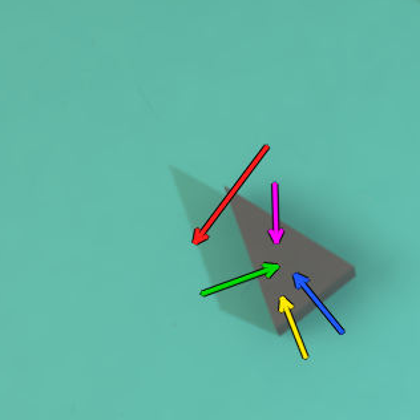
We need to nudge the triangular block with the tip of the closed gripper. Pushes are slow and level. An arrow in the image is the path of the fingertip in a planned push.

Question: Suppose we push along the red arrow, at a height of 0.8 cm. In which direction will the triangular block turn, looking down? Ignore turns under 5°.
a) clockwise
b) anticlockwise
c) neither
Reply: b
